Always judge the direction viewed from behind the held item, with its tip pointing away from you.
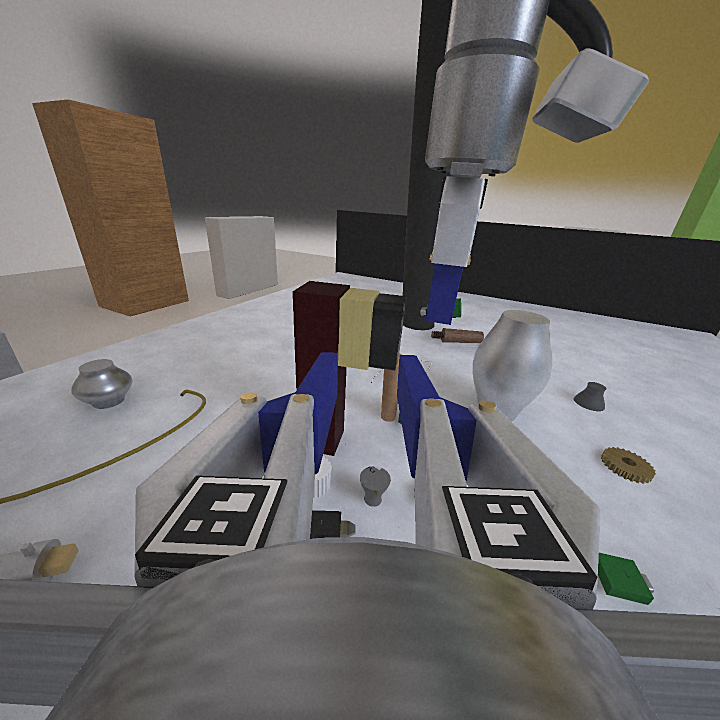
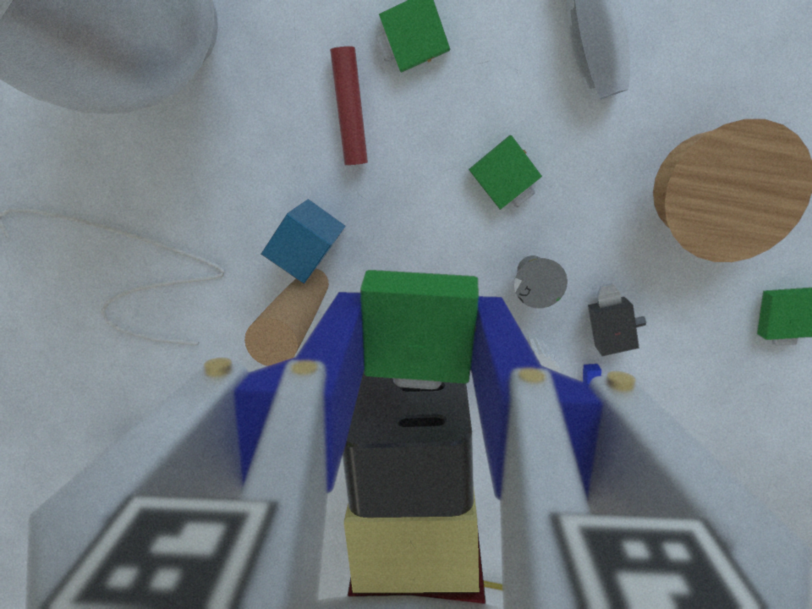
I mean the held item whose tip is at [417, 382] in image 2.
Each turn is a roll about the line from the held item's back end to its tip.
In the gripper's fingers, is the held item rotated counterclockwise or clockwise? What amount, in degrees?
clockwise, 3.3 degrees
